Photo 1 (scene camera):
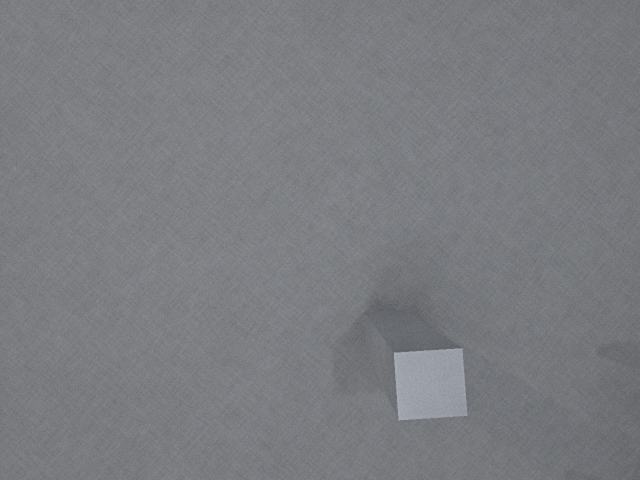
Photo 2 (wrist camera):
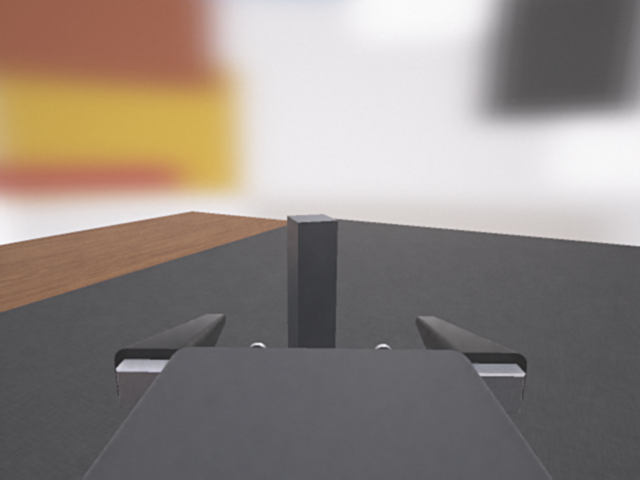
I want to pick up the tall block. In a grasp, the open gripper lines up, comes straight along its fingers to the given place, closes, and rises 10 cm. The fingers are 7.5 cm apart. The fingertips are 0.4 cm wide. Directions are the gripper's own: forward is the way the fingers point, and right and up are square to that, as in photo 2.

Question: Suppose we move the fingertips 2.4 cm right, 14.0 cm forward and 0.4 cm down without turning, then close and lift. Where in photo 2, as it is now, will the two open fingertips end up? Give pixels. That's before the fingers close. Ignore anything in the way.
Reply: (303, 245) and (405, 246)

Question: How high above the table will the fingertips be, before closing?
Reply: 10.8 cm

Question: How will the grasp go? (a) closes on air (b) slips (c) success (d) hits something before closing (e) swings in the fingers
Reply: d
